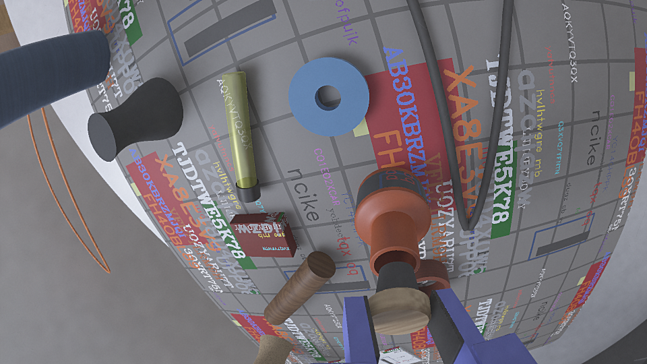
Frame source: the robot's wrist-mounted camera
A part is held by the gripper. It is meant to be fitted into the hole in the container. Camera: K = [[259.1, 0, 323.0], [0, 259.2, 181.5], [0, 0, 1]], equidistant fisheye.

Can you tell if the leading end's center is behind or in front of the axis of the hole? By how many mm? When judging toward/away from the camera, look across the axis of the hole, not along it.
2 mm behind

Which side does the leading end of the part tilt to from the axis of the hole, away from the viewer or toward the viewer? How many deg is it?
4 deg toward

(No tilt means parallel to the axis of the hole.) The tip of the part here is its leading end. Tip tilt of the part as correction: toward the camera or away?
As correction, the tip should be tilted 4° away from the camera.
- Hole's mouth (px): (395, 265)
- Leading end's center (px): (396, 272)
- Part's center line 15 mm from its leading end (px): (397, 302)
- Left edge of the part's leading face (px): (379, 273)
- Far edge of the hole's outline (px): (395, 278)
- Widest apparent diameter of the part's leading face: 35 px
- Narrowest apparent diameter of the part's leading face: 20 px
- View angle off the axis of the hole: 48 deg
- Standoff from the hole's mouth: 3 mm
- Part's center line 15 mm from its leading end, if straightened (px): (397, 300)
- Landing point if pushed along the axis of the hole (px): (396, 267)
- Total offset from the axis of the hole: 2 mm
